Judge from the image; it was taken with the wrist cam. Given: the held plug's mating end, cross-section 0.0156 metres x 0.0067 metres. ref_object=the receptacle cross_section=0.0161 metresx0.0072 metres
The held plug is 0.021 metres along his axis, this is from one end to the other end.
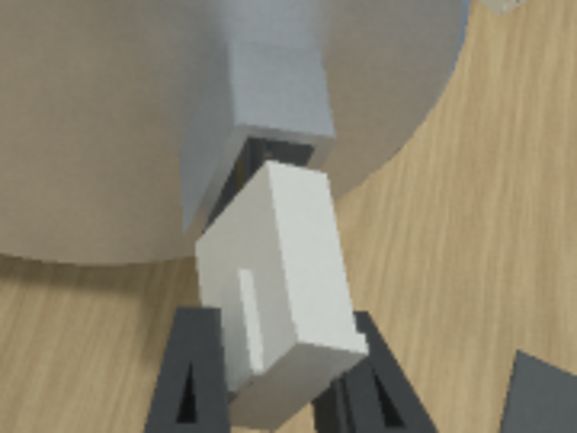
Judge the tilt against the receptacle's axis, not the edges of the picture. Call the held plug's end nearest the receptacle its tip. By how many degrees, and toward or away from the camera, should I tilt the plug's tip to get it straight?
4.1 degrees, away from the camera.
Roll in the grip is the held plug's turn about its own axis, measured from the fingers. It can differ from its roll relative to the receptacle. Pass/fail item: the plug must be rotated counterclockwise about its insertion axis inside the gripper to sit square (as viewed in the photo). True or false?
True
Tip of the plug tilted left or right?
Left
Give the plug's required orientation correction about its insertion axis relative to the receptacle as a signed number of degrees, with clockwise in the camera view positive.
-10.4°
